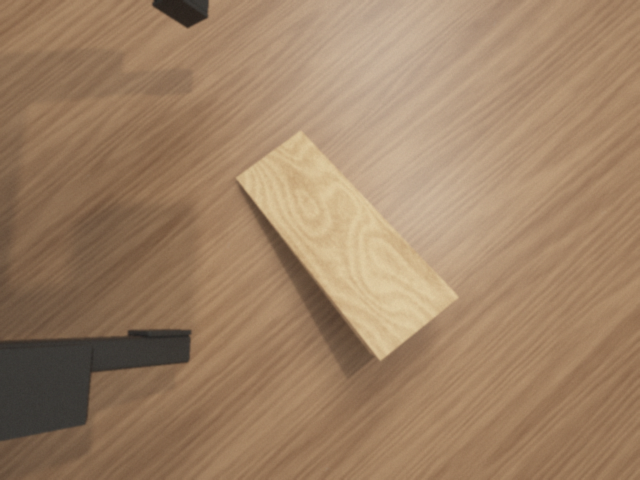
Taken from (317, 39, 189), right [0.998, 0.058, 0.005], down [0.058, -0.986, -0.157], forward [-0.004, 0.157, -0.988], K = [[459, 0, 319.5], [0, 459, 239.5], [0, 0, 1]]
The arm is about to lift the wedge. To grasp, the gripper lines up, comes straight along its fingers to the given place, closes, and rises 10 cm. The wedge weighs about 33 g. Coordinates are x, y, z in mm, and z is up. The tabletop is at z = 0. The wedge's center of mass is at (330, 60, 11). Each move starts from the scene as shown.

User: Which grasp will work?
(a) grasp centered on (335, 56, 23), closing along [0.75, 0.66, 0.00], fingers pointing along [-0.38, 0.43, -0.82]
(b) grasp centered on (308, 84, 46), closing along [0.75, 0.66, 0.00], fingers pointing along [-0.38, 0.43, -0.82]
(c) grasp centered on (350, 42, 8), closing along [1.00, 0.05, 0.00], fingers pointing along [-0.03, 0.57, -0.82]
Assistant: (a)

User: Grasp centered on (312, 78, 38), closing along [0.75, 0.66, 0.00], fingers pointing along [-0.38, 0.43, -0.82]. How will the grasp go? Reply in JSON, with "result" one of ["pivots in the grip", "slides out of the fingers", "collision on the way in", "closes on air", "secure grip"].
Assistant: {"result": "closes on air"}

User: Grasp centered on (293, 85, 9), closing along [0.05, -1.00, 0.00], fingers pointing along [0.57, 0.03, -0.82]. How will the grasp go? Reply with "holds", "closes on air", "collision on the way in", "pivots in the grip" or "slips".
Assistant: slips

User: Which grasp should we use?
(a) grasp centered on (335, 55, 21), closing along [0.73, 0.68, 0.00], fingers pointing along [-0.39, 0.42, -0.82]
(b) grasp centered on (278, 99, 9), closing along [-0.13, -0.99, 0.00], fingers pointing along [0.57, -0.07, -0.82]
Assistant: (a)

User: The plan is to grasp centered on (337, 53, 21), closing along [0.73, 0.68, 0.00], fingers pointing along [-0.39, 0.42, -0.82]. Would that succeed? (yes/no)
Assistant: yes

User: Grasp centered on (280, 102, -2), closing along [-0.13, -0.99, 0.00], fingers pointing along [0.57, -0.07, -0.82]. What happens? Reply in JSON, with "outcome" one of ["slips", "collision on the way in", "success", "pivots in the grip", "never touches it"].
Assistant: {"outcome": "collision on the way in"}
